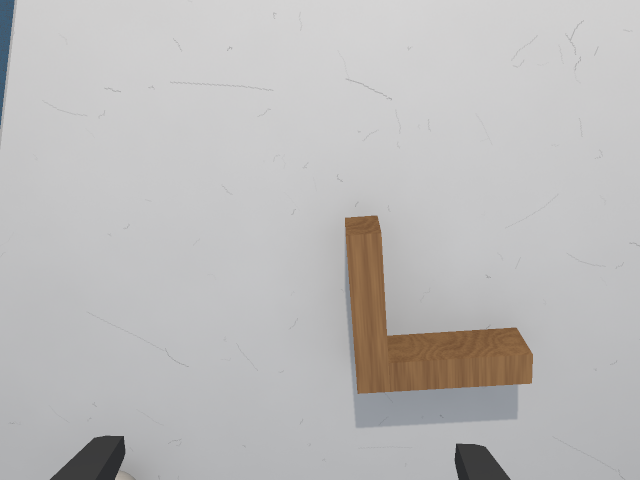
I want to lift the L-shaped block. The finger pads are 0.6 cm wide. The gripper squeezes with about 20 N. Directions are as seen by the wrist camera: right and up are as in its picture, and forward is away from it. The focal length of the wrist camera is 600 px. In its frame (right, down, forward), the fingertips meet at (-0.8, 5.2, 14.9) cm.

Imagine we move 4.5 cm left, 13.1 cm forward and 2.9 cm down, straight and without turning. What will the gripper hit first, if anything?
Nothing

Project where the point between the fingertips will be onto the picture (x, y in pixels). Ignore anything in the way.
(208, 411)

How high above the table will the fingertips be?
2.3 cm
